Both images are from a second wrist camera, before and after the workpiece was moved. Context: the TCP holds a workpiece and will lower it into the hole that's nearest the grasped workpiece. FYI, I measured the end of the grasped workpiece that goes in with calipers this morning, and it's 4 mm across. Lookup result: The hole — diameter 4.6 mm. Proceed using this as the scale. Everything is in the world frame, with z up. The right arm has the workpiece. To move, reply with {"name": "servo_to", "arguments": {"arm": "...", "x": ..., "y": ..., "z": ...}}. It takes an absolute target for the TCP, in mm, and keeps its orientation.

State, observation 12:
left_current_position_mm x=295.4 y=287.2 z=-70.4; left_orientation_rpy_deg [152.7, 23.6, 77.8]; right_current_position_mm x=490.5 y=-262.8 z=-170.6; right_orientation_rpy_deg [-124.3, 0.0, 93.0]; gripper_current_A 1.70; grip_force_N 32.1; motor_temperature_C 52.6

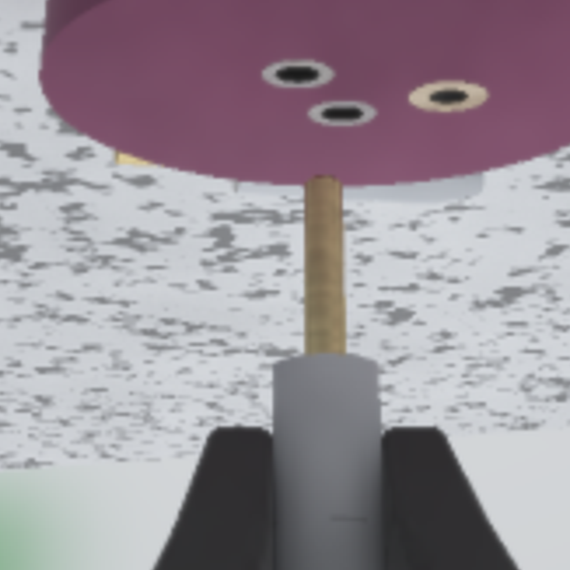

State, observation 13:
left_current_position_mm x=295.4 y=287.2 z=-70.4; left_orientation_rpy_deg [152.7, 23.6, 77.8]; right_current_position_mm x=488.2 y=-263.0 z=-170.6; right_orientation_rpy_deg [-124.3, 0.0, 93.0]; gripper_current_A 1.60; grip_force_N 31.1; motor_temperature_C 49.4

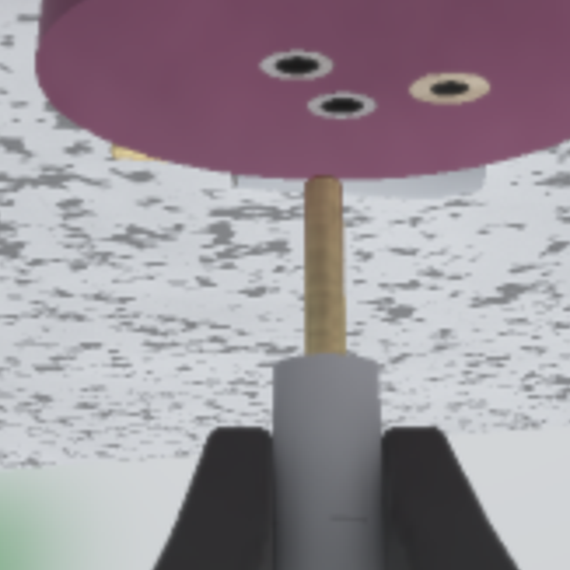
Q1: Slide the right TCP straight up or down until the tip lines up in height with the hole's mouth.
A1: {"name": "servo_to", "arguments": {"arm": "right", "x": 488.2, "y": -263.0, "z": -178.2}}
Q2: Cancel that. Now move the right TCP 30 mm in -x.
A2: {"name": "servo_to", "arguments": {"arm": "right", "x": 458.2, "y": -263.0, "z": -170.6}}
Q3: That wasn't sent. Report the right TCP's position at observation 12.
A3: x=490.5 y=-262.8 z=-170.6
